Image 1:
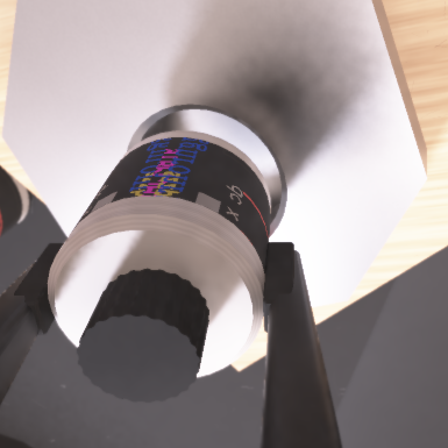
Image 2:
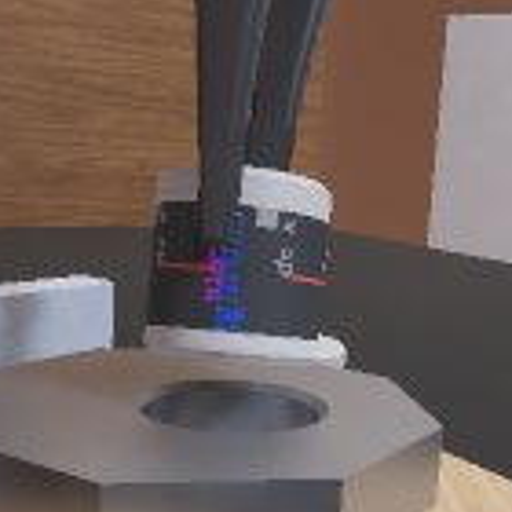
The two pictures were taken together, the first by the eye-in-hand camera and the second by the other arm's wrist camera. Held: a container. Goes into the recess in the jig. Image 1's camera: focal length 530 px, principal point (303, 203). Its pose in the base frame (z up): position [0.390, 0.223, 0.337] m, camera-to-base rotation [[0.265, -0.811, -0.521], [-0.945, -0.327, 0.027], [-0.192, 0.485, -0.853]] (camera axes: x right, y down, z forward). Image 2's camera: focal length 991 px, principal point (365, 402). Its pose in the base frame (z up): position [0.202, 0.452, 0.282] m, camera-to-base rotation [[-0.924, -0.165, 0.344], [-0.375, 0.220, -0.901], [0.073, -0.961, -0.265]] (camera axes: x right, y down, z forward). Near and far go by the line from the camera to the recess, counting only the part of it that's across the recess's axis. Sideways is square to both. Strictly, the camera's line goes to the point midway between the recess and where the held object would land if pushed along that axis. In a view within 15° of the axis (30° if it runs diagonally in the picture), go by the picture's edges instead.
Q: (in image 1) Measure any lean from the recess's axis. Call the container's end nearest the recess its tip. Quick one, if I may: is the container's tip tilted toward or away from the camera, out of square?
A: Away
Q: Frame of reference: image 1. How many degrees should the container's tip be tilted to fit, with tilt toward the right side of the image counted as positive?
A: 10°
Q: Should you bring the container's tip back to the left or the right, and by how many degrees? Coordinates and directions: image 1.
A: The right, 10°
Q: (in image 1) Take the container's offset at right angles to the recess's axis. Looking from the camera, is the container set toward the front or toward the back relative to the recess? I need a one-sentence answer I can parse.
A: It is set toward the front.
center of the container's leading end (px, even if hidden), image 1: (192, 201)
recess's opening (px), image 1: (204, 185)
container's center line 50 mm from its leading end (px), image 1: (144, 344)
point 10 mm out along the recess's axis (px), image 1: (190, 203)
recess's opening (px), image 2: (232, 404)
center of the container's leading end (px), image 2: (230, 359)
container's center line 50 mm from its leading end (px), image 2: (249, 144)
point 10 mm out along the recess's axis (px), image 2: (234, 363)
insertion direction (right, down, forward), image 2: [-0.07, 0.96, 0.27]
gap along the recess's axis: 11 mm
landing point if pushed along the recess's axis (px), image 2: (229, 403)
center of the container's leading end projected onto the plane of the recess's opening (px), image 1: (206, 182)
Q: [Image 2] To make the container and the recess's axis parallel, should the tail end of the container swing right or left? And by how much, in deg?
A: left, 3 deg
